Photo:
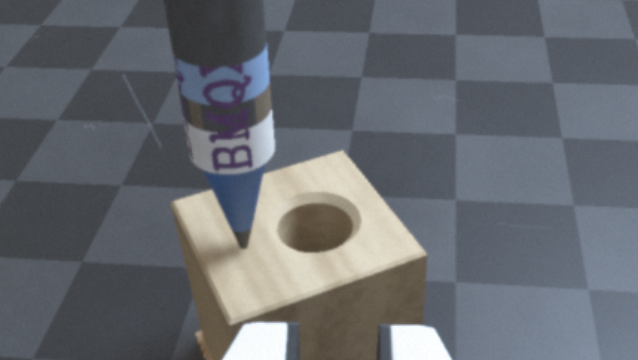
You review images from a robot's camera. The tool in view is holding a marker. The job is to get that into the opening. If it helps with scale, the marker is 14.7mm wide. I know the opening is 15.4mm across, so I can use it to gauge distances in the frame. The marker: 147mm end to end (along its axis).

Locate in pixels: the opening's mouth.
(314, 220)
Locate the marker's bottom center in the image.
(243, 246)
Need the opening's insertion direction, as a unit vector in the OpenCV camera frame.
[0.03, 0.72, 0.69]
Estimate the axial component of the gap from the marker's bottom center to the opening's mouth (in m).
0.000 m
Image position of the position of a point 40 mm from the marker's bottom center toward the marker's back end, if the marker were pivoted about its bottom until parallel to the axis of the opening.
(213, 59)
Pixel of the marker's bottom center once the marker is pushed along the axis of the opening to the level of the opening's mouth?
(244, 247)
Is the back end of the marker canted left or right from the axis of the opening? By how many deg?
right, 2°
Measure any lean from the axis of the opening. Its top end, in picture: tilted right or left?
right
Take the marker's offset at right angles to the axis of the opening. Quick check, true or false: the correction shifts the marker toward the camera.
False
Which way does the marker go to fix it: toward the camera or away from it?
Away from the camera, 5 mm.
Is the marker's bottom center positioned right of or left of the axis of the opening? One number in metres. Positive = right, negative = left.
-0.014
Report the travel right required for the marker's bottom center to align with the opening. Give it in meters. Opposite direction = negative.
0.014
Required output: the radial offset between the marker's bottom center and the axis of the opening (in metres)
0.015 m
